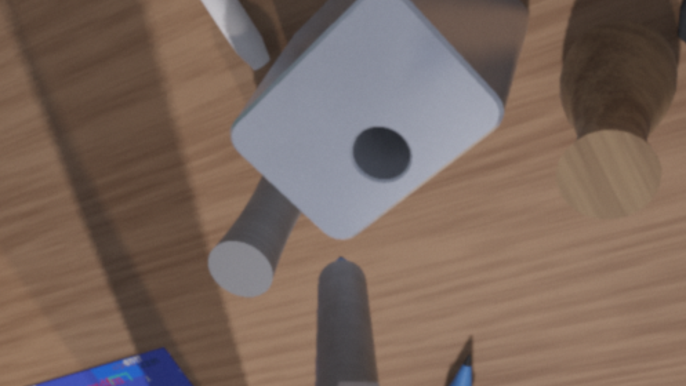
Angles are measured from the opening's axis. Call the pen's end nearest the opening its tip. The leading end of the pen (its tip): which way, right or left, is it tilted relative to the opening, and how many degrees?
Left, 7°
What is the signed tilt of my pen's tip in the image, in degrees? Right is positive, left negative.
-7°
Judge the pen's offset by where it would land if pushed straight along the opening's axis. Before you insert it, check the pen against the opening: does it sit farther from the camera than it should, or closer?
Farther
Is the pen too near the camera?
No
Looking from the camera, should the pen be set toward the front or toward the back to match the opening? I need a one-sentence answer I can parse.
It should be set toward the front.
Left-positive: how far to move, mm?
1.3 mm
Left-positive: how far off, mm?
-1.3 mm
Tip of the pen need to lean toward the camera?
Yes
